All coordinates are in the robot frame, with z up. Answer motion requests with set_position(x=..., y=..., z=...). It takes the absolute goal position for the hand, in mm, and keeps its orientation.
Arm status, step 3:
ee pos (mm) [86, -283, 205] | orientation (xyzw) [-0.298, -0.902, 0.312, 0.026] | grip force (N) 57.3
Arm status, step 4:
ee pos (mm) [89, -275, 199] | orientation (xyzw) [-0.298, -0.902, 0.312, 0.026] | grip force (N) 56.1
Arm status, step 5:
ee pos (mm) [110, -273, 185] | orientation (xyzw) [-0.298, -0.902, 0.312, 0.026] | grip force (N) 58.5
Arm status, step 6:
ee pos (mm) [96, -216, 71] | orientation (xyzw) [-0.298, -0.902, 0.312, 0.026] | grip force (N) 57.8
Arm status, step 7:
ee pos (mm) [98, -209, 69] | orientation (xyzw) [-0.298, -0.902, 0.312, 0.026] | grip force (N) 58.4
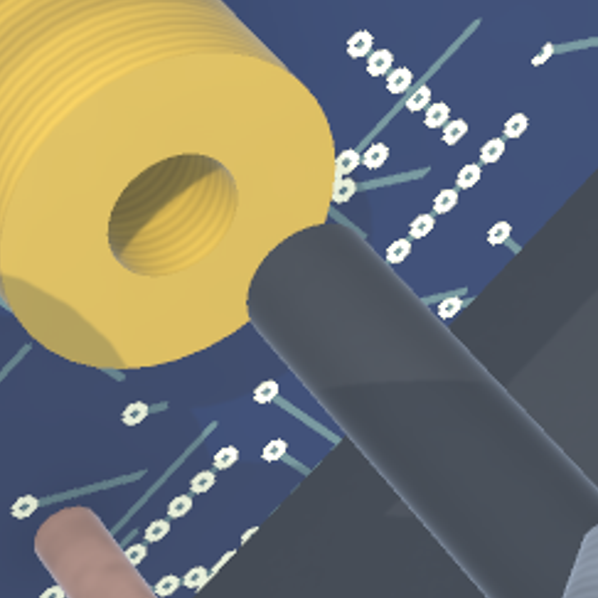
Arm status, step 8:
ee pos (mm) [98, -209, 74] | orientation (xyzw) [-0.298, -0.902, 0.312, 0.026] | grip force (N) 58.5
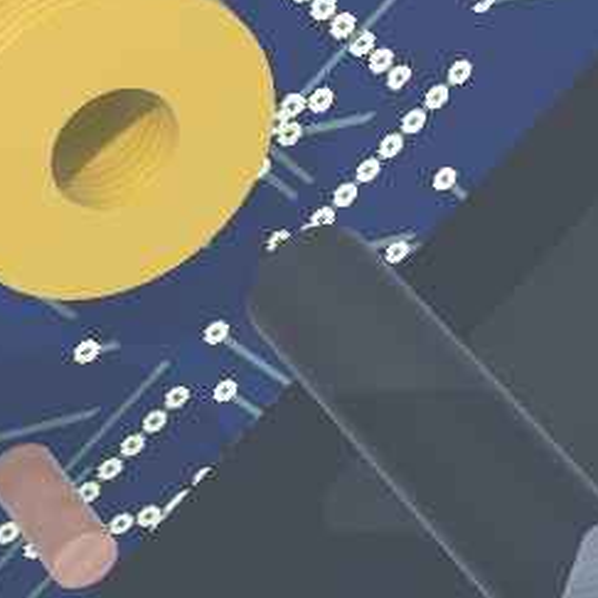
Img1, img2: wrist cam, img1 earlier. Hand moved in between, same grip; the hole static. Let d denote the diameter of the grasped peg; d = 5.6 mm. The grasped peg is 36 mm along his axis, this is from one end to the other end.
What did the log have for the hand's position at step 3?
[86, -283, 205]

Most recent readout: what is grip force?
58.5 N
